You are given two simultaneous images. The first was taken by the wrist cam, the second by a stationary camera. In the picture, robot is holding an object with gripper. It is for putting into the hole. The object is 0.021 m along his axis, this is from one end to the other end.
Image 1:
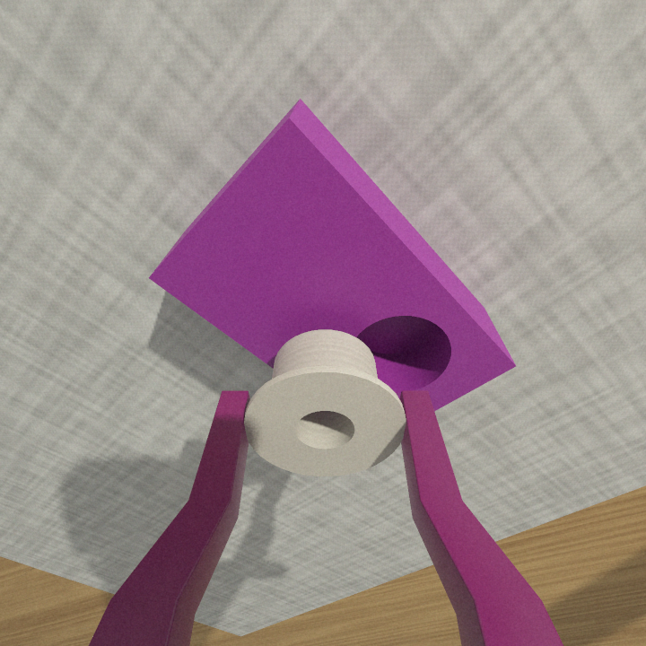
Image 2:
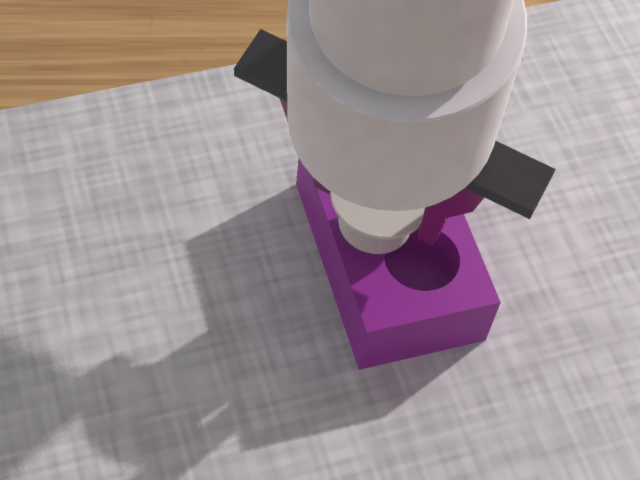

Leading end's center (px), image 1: (324, 369)
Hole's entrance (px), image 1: (399, 357)
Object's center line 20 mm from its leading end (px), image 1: (325, 425)
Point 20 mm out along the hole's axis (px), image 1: (409, 407)
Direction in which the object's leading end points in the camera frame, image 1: [0.00, -0.60, 0.80]
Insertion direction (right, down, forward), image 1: [0.03, -0.59, 0.81]
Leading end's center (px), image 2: (375, 222)
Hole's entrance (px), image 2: (422, 257)
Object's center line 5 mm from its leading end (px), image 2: (376, 215)
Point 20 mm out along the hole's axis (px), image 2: (429, 230)
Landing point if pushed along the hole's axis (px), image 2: (373, 232)
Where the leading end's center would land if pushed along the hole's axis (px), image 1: (325, 353)
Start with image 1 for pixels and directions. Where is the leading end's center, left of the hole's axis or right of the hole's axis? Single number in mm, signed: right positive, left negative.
-22.1
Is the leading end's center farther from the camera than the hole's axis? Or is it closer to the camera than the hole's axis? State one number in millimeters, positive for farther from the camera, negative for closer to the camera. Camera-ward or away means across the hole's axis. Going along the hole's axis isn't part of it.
-3.6
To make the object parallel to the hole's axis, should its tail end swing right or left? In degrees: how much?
Left, 1°
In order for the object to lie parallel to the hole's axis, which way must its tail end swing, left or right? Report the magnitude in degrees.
Left, 1°
